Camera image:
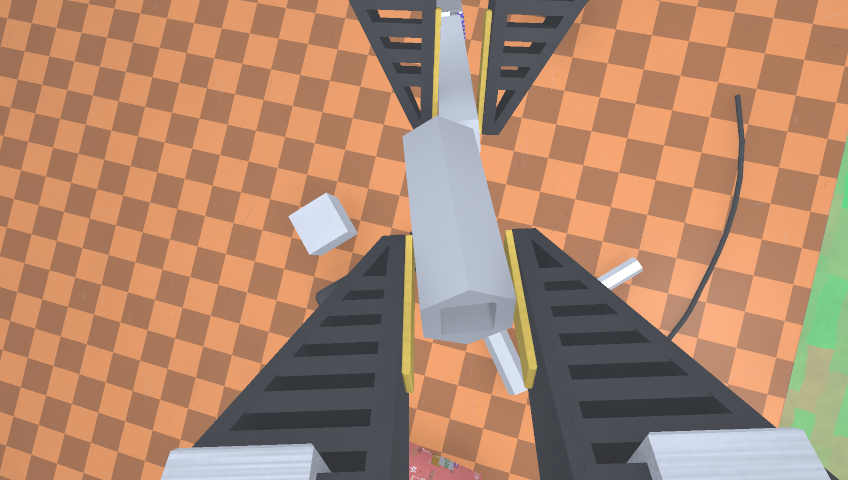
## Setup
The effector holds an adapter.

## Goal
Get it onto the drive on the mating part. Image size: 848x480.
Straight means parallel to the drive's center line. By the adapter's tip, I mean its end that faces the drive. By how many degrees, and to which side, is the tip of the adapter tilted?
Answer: 5° to the left
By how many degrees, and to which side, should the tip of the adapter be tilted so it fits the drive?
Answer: 5° to the right
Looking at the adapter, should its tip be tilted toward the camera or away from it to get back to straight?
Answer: away
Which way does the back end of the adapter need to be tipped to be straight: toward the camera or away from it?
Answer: The back end needs to be tipped toward the camera.
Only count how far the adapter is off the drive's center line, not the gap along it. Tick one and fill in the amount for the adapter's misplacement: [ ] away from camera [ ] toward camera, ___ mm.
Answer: Away from camera, 1.0 mm
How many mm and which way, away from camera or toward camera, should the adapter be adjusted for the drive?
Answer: 1.0 mm toward the camera.
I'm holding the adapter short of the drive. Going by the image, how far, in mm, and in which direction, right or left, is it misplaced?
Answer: 5.5 mm, left
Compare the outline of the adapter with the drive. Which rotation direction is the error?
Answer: Clockwise
